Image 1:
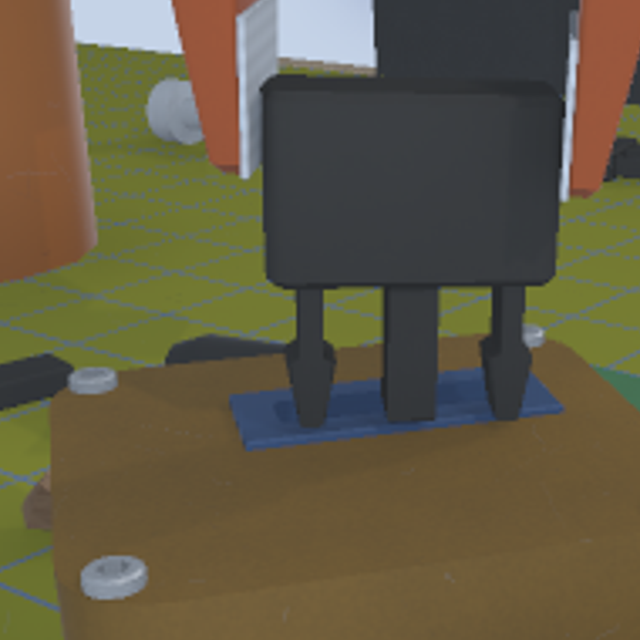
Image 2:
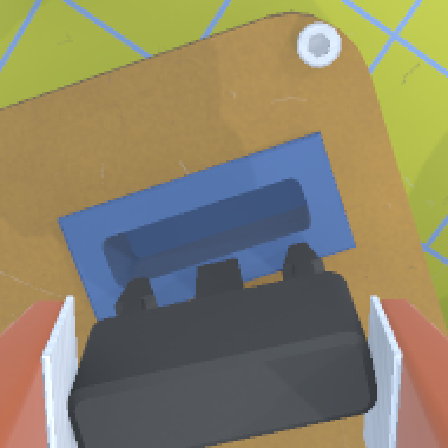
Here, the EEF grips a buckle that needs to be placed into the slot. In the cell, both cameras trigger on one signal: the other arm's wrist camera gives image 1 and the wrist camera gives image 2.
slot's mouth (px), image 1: (395, 399)
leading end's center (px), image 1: (408, 411)
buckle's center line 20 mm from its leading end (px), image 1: (411, 253)
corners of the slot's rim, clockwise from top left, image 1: (271, 402), (500, 376), (517, 396), (280, 423)
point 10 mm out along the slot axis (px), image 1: (391, 322)
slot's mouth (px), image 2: (206, 233)
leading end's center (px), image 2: (222, 283)
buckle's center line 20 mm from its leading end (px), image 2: (222, 336)
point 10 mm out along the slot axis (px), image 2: (200, 250)
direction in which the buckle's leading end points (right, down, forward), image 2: [-0.03, -0.34, 0.94]
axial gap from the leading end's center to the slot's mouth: 1.0 mm
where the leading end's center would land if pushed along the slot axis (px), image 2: (223, 281)
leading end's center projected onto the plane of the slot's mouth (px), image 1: (408, 419)
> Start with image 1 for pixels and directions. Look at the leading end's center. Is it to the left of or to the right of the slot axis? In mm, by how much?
1.5 mm right
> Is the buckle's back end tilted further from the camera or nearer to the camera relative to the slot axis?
nearer
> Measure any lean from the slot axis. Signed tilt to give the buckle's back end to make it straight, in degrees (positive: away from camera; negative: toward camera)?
+4°
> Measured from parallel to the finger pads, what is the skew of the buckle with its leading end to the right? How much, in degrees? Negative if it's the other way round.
0
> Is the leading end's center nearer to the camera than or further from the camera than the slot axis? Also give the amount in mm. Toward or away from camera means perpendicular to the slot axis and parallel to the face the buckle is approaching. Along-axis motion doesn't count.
7.2 mm nearer
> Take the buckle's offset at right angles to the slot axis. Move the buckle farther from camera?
Yes
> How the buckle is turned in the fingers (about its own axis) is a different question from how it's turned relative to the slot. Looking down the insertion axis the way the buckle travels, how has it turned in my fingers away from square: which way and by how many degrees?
Counterclockwise, 13 degrees
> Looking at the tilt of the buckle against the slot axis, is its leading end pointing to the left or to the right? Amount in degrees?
3° left
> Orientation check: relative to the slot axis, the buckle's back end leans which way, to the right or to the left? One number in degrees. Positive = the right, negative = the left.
3
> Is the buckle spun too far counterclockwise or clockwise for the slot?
Clockwise
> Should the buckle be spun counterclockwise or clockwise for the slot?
Counterclockwise
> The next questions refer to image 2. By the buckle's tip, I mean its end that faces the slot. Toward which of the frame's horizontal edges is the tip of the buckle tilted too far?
Toward the top edge
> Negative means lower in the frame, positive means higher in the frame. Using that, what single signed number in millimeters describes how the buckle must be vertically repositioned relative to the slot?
+7.0 mm
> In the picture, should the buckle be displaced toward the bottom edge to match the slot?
No
